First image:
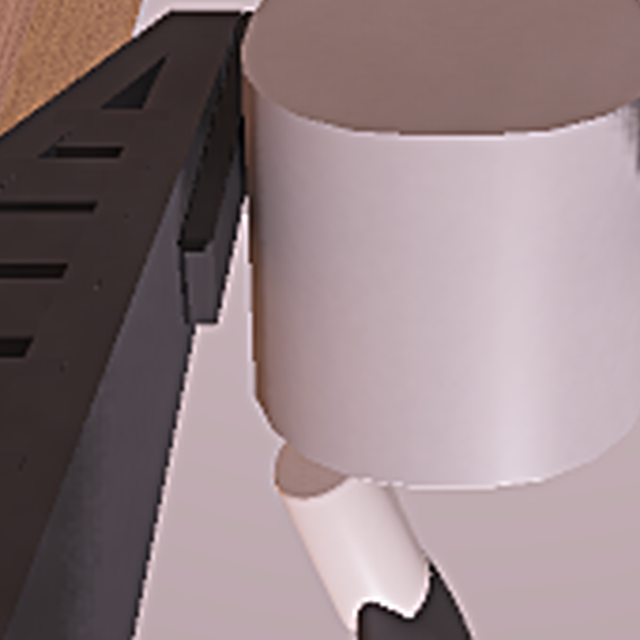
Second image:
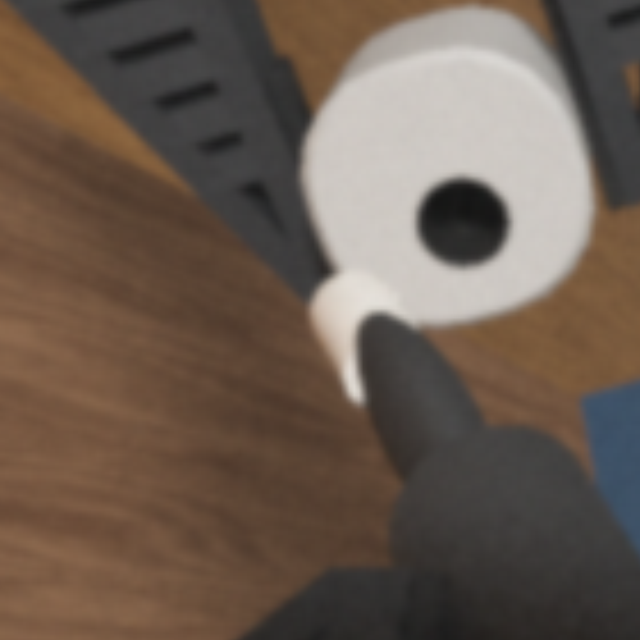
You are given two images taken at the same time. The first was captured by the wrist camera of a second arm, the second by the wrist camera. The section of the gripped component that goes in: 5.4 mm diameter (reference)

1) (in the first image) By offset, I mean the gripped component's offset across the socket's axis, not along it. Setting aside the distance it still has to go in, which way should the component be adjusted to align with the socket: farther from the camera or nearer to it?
Nearer
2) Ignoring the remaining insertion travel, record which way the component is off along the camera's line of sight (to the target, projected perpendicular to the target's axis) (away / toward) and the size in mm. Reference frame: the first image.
Away, 1.4 mm
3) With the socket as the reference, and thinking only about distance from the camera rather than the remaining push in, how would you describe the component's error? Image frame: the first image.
Further from the camera than the target
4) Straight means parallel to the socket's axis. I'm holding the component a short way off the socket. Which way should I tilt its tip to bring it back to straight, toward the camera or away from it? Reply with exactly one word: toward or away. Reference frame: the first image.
away
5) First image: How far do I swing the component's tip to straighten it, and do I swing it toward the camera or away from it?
6°, away from the camera
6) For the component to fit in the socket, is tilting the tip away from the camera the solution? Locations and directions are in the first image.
Yes
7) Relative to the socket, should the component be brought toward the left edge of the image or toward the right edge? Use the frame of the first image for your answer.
It should be brought toward the right edge.
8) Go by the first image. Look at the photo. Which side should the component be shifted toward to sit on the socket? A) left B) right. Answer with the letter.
B
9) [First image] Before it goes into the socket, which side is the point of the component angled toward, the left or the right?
It's angled toward the left.
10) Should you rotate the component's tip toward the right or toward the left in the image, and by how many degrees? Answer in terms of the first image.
Toward the right, 18°
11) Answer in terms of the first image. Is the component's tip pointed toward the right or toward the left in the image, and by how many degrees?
Toward the left, 18°
